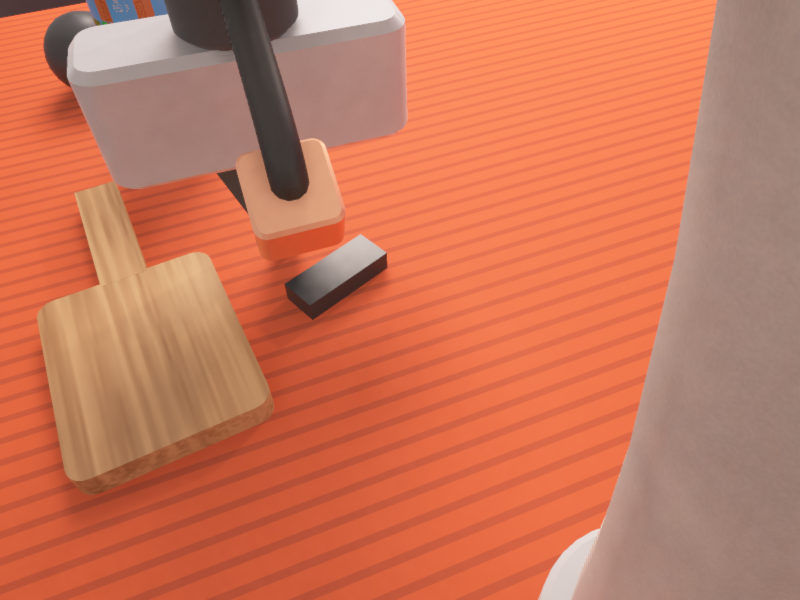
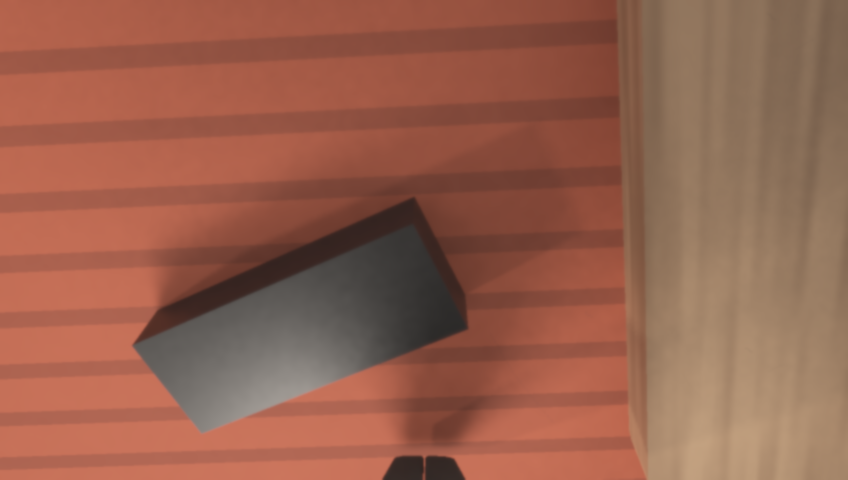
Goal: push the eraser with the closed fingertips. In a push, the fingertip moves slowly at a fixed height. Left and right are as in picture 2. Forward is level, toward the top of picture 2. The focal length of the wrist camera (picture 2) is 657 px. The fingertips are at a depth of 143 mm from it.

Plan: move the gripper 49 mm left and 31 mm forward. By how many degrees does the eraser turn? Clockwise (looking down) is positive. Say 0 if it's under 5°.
28

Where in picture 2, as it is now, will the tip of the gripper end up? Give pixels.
(178, 346)
